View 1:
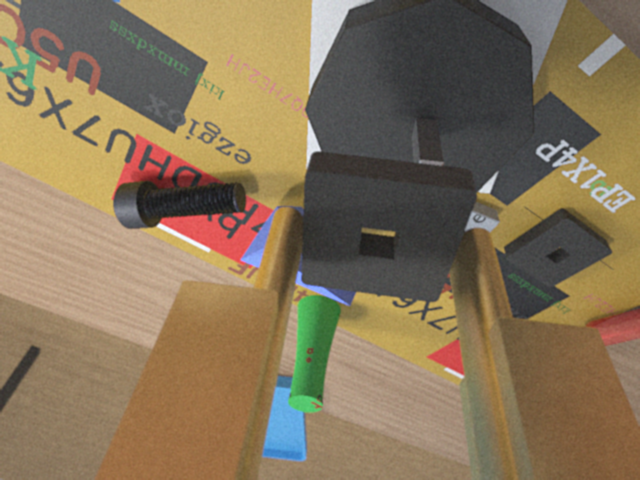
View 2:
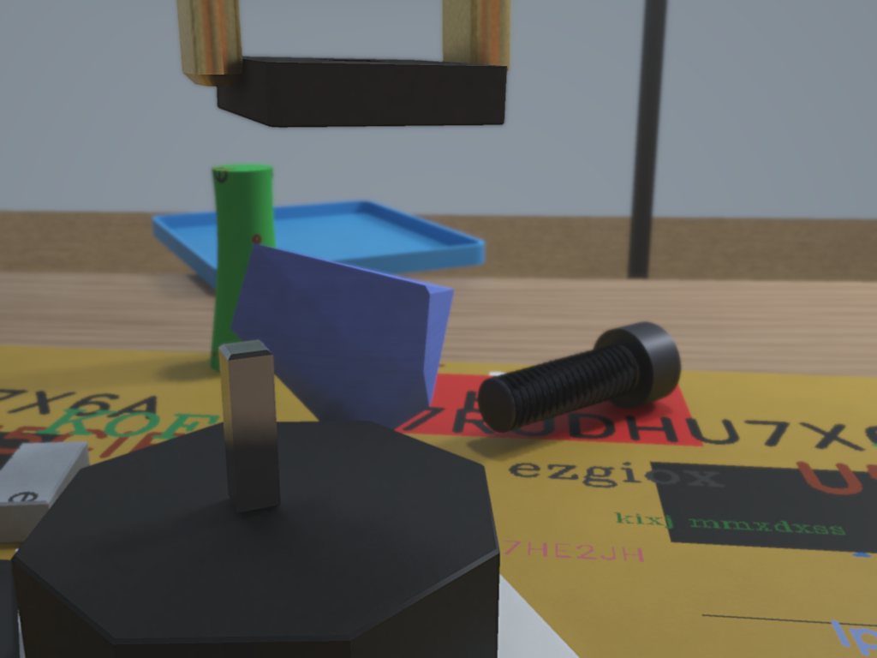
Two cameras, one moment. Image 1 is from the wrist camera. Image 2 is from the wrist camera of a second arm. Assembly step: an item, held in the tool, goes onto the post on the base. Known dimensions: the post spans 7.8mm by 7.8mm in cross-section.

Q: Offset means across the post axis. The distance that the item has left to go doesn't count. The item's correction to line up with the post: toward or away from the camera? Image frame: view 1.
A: Away

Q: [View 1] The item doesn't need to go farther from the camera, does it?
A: Yes, it does.

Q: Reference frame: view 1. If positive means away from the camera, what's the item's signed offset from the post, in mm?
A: -13.5 mm

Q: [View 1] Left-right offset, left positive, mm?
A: 14.6 mm

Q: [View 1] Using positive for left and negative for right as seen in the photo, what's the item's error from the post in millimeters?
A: +14.6 mm

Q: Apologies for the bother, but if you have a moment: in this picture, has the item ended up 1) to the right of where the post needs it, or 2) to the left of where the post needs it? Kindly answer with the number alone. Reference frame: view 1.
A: 2
